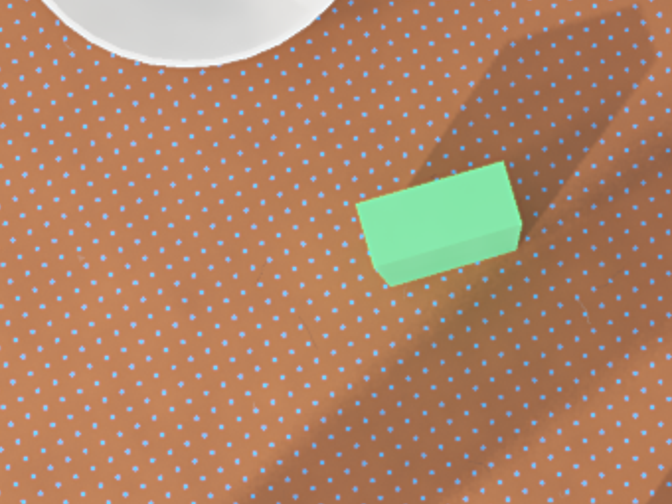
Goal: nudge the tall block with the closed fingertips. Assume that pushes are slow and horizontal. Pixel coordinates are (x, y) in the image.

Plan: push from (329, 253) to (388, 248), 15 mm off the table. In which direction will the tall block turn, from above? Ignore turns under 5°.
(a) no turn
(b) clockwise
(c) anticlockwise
a
